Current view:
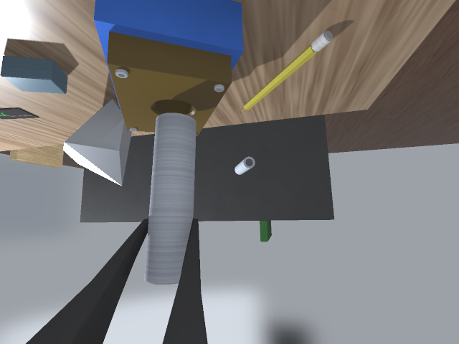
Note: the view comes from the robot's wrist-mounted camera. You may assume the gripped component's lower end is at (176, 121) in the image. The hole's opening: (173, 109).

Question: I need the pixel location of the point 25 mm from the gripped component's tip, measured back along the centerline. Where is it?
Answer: (174, 158)
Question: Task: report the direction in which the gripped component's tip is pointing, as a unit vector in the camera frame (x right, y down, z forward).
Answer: [0.00, -0.98, 0.21]
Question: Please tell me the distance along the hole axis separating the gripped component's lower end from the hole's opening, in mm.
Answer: 8.6
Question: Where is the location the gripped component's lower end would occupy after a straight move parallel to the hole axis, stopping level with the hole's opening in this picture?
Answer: (176, 109)
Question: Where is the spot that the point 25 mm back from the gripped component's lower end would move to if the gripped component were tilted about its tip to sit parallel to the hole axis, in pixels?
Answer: (176, 158)
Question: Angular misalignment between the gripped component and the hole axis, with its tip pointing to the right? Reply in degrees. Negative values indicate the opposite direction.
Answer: 2
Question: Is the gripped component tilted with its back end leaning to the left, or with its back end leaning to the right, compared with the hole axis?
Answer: Left
